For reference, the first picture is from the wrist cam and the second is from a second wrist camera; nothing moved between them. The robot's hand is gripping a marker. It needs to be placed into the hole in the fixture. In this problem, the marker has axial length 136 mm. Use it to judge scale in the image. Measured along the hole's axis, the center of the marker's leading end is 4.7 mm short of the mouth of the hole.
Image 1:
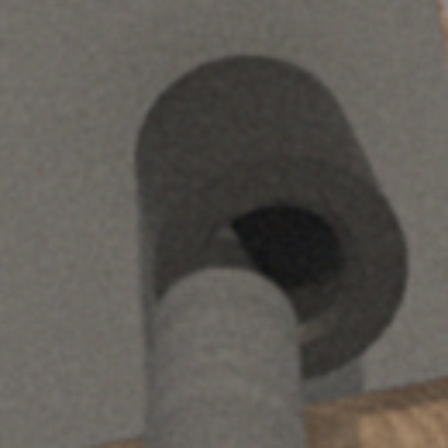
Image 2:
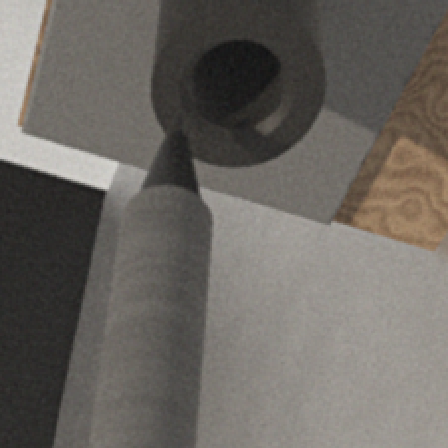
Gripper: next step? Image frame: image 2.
Tilt the marker's tail end 6.0° toward the viewer, pivoting on its leading end. Move the marker 10.6 mm to the right and 2.7 mm toward the viewer. Then slide it straight in.
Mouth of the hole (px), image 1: [279, 272]
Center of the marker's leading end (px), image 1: [225, 231]
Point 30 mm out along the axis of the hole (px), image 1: [312, 377]
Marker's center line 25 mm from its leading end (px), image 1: [224, 321]
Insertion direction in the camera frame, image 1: [0.12, -0.37, 0.92]
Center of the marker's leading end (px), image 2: [178, 117]
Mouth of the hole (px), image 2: [237, 91]
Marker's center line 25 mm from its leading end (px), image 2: [168, 211]
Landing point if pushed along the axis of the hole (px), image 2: [179, 103]
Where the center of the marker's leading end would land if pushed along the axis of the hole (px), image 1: [221, 217]
